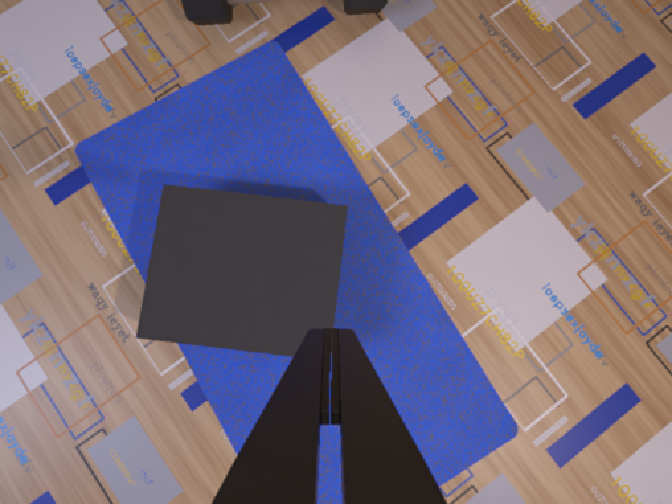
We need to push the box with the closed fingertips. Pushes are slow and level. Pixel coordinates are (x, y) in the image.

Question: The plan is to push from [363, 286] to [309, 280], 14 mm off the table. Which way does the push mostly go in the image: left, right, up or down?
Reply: left

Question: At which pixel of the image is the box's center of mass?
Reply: [250, 273]

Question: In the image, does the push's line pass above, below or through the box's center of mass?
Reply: Through it

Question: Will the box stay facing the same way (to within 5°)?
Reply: Yes.
